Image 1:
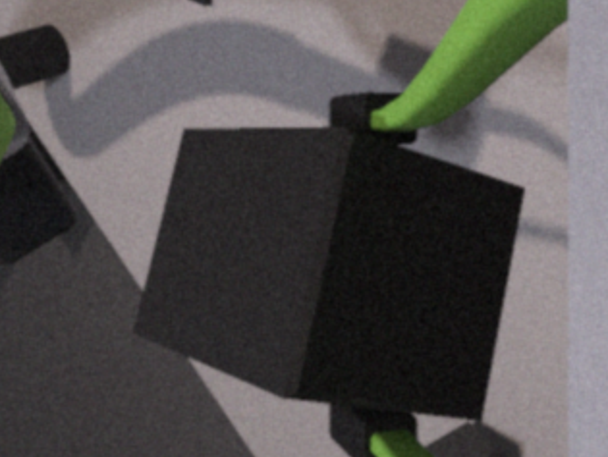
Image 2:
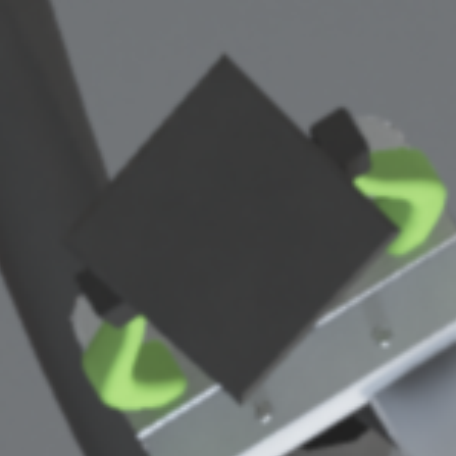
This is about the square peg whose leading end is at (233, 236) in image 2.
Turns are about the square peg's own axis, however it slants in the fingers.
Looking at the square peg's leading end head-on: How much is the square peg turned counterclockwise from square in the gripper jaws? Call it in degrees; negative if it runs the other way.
15

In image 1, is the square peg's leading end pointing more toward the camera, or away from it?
away
